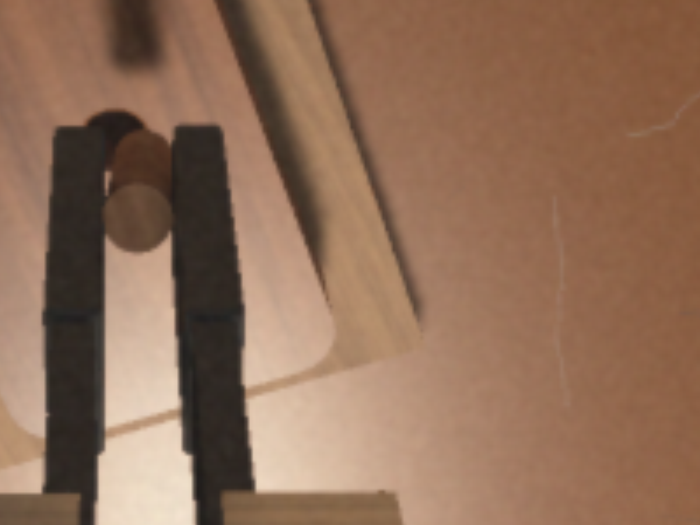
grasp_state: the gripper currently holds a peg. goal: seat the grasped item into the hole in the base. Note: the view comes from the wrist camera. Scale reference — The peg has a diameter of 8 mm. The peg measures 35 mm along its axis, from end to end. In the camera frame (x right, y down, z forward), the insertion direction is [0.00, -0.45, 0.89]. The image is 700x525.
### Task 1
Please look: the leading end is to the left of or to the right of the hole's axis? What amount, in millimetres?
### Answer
4.0 mm right
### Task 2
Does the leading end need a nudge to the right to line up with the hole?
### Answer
No
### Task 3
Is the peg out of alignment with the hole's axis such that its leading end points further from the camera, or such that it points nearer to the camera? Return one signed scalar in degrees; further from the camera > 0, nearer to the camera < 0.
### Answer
19
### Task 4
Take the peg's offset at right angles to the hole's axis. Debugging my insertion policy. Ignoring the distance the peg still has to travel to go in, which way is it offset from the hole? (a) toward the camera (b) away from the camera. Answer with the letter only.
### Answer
a
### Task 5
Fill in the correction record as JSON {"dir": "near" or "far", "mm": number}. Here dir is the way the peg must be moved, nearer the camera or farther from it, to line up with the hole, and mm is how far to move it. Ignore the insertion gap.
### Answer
{"dir": "far", "mm": 2.4}
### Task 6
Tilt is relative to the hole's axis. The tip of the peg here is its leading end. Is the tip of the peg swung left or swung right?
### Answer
It's swung right.
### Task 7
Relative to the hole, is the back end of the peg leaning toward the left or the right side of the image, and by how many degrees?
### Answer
Toward the left side, 2 degrees
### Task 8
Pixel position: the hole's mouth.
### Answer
[114, 140]
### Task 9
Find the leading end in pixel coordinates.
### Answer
[144, 158]
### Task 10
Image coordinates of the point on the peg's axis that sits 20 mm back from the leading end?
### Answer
[140, 190]
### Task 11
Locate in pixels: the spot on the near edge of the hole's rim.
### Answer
[114, 111]
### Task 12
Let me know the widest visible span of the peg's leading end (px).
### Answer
59
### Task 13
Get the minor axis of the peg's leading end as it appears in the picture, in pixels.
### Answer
57
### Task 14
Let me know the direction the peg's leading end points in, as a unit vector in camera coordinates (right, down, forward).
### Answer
[0.05, -0.13, 0.99]
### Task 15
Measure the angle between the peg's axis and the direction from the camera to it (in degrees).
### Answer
11
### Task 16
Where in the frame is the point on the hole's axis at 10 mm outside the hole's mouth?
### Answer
[115, 176]
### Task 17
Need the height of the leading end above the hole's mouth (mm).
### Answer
9.4
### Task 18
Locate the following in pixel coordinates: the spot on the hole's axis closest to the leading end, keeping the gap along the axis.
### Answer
[115, 174]
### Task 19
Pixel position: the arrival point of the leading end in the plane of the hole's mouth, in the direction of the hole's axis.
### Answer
[142, 124]
